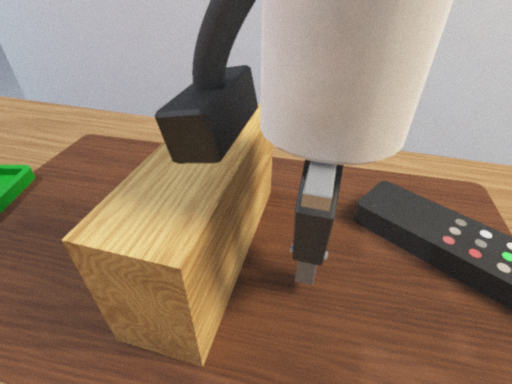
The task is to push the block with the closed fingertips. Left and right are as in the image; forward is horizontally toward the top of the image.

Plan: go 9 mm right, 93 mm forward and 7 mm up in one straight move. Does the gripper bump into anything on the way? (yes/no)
no
